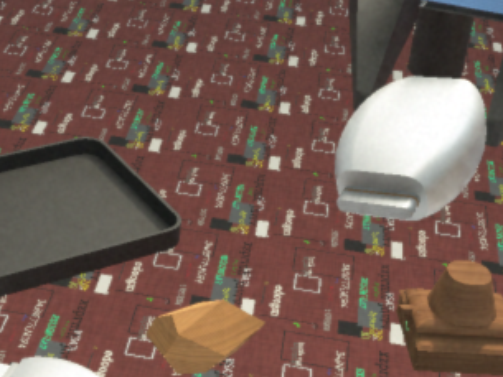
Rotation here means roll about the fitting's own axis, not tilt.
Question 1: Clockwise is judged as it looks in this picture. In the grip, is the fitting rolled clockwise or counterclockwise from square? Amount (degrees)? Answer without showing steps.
Counterclockwise, 14°
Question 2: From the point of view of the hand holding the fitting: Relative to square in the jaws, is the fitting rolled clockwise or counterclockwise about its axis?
Clockwise
